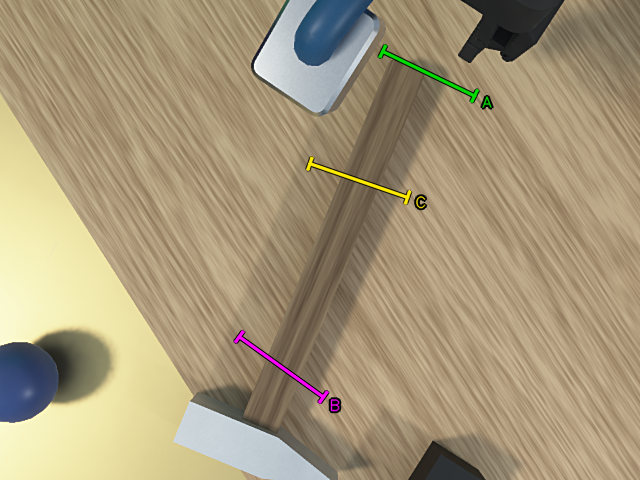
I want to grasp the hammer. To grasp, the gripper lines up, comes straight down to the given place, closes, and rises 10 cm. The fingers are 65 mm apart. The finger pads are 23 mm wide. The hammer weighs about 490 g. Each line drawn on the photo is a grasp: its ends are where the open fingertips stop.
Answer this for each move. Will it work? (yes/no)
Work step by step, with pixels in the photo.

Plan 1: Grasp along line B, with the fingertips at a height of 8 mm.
Open fingertips: [239, 336] and [323, 397]
Way in: clear.
The fingers overlap it by 12 mm from their tips.
Width at the pads: 29 mm
Once gripped, the pads press on it head-on.
Weight: about 490 g
Center of mass: [258, 414], 31 mm horizontally from the middle of where it's gripped
The pads can hold that.
Answer: yes
